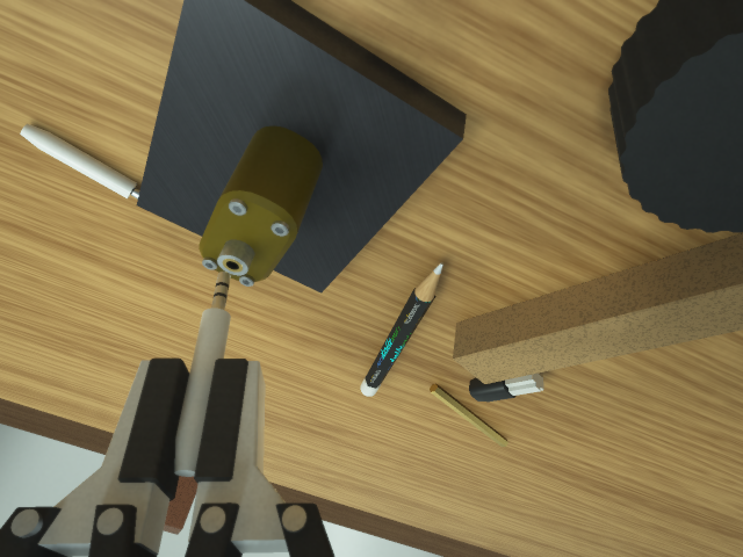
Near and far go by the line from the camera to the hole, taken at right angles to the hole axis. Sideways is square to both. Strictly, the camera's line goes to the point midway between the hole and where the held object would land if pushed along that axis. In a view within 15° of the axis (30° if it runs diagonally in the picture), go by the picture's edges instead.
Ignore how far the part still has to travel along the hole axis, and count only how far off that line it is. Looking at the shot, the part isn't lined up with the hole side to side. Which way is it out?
Left
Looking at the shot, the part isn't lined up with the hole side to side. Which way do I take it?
Right
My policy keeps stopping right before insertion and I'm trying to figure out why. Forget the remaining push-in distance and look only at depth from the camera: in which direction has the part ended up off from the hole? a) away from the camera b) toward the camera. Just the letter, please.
b
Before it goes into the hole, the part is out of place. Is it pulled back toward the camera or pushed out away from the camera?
Pulled back
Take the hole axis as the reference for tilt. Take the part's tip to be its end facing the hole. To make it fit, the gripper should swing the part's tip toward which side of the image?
Right
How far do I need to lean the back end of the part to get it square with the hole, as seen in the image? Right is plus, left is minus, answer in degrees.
-11°
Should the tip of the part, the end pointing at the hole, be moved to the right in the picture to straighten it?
Yes
